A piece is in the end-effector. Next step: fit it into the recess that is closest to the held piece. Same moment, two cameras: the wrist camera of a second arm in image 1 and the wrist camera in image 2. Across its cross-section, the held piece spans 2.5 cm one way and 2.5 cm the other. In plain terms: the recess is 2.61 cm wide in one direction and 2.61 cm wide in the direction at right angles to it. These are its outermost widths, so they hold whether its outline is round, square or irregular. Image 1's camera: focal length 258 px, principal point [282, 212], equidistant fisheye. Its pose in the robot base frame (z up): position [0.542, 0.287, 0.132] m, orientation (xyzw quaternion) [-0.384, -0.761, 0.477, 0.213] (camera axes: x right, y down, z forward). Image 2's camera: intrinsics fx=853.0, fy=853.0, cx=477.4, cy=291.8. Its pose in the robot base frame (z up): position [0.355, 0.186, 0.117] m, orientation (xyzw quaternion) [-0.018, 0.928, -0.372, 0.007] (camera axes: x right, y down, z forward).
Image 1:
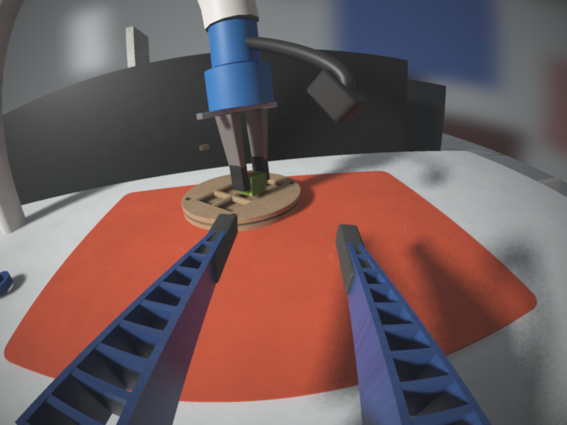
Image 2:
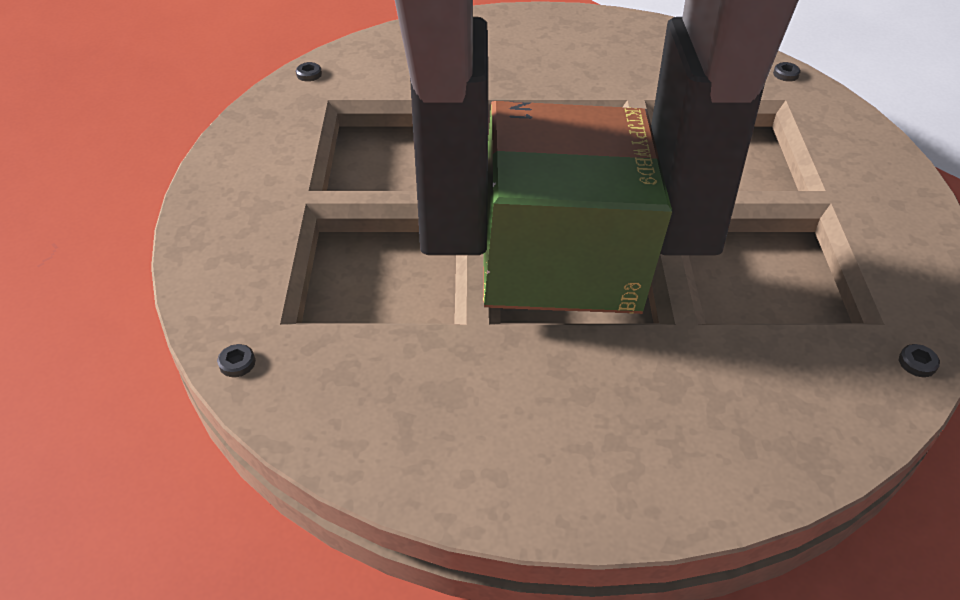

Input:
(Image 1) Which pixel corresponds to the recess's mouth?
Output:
[251, 193]

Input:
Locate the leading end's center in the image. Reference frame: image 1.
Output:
[251, 191]

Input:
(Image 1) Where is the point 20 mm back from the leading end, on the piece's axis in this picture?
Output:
[251, 175]

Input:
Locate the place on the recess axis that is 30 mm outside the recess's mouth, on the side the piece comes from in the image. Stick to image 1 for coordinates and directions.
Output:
[249, 169]

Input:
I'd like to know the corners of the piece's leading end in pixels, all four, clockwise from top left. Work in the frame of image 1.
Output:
[237, 192], [251, 187], [266, 190], [252, 196]

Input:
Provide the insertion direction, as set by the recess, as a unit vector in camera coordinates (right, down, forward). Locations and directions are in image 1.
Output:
[0.04, 0.89, 0.45]

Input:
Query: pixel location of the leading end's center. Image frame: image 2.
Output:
[557, 258]

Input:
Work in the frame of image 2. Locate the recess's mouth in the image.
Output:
[574, 259]

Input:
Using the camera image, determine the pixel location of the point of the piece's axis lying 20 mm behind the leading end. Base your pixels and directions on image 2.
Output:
[574, 162]

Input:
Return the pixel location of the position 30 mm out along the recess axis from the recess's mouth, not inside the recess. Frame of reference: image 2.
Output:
[591, 114]

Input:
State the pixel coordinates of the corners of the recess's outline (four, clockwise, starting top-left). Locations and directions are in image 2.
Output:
[498, 210], [640, 210], [661, 315], [500, 315]

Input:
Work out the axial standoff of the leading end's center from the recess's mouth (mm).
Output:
3.8 mm

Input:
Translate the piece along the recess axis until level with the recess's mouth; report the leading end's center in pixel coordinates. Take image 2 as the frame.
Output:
[556, 274]

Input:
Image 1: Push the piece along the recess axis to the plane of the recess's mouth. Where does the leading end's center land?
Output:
[252, 194]

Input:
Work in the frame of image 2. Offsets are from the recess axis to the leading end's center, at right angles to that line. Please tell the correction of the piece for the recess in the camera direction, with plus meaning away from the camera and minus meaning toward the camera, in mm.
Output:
+4.1 mm

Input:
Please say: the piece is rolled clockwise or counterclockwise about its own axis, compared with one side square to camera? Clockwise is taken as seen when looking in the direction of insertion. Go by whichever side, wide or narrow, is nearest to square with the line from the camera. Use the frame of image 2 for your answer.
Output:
Counterclockwise

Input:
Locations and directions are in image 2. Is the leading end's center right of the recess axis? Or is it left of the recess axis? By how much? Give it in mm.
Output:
Left, 2.9 mm
